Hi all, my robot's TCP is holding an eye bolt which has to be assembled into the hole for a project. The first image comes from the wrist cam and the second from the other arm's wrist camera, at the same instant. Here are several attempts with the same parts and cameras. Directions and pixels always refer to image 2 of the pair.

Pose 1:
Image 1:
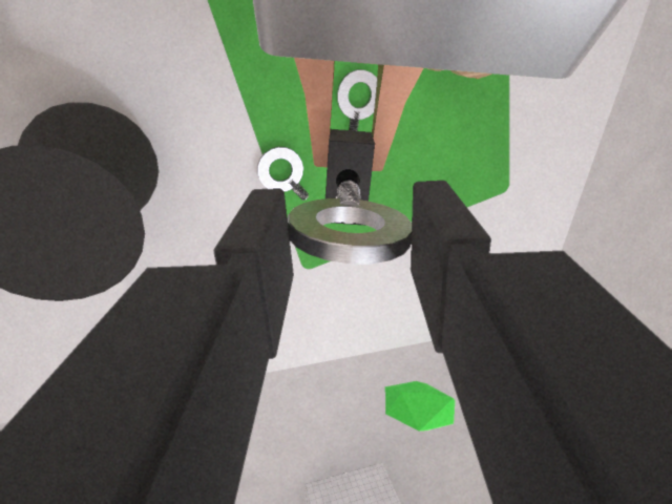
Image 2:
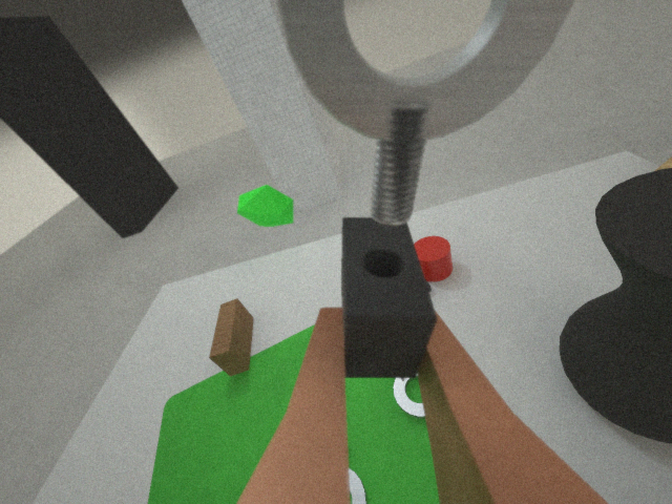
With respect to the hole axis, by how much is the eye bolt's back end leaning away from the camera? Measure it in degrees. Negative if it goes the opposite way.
0
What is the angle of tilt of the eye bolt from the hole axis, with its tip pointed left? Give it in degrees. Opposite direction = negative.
0
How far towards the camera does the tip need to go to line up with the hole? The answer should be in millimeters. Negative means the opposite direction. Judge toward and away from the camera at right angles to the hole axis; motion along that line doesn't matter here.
0.0
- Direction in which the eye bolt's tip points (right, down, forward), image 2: [0.00, 0.75, 0.66]

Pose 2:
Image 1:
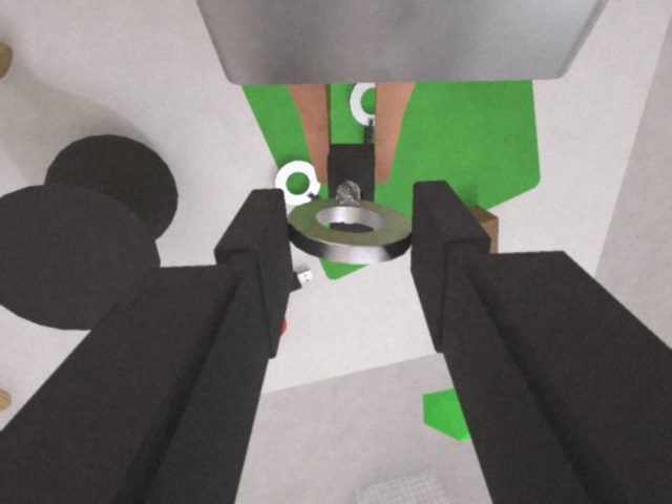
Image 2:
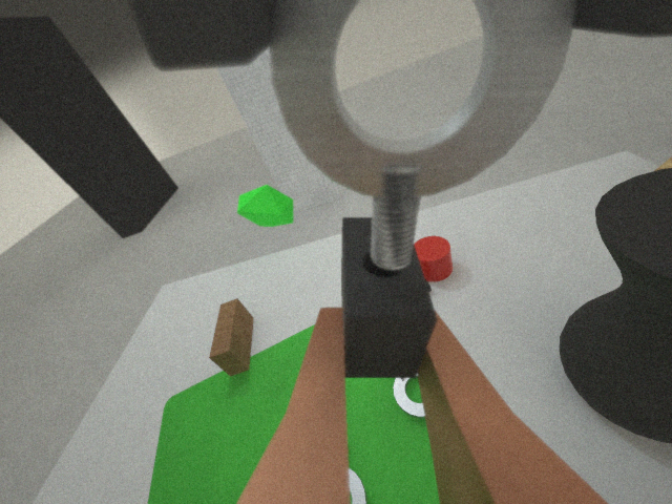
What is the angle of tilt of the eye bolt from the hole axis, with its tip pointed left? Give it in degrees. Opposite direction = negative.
-3
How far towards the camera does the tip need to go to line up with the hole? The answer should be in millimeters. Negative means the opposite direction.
-3.4
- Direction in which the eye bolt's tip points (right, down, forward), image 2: [0.05, 0.75, 0.66]

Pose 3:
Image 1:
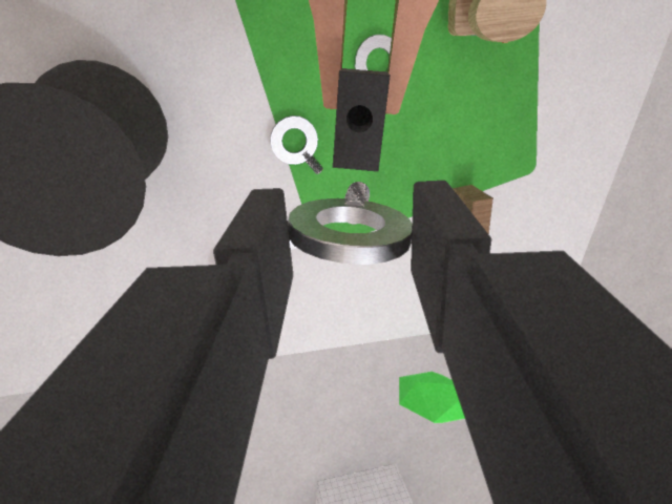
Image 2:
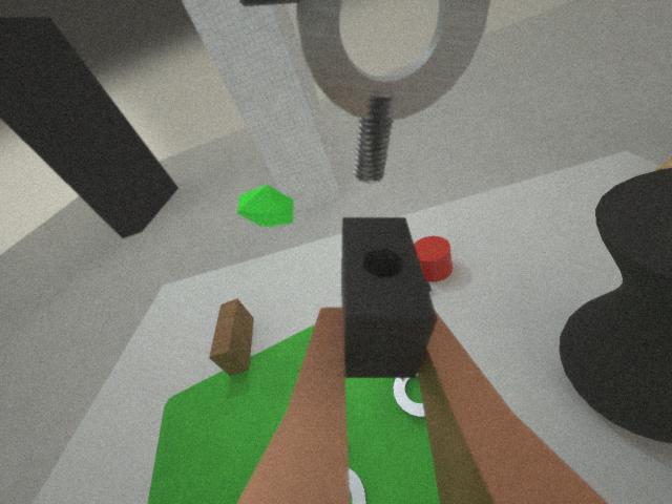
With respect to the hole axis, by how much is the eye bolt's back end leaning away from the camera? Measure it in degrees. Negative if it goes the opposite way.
+1
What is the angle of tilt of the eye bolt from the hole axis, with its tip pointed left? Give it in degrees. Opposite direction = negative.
+3
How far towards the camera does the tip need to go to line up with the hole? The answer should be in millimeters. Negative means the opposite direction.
+22.4
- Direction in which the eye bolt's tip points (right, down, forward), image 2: [-0.06, 0.75, 0.66]

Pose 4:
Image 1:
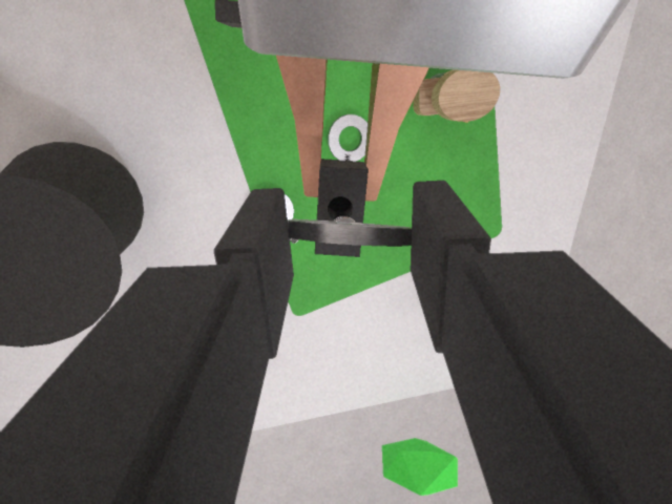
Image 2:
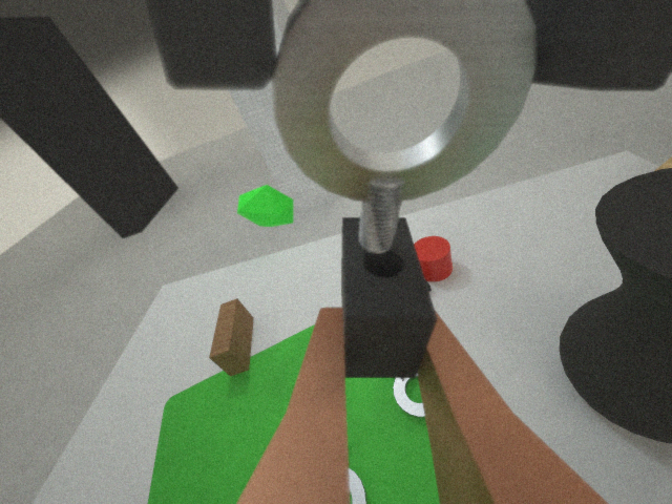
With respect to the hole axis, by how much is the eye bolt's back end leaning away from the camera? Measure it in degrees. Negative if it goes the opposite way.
-14
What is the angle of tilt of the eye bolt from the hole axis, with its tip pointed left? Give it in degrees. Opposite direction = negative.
+1
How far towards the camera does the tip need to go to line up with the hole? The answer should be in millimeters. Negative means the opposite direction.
+6.2
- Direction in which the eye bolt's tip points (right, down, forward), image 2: [0.02, 0.57, 0.82]

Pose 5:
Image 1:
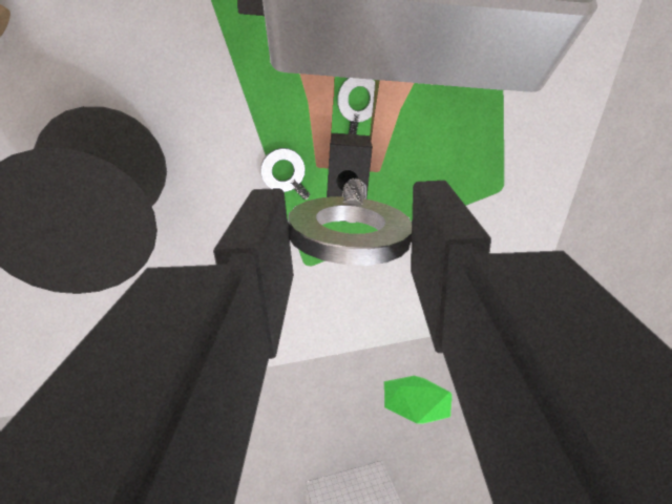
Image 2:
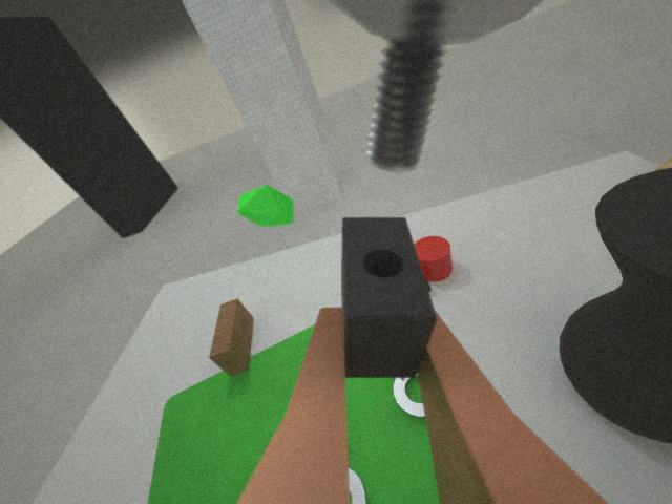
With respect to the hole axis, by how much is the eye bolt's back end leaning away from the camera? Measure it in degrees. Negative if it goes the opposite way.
+2
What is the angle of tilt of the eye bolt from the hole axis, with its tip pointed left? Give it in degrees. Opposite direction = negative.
+4
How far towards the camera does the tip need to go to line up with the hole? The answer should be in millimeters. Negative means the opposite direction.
-5.0
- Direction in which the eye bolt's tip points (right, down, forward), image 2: [-0.07, 0.77, 0.64]
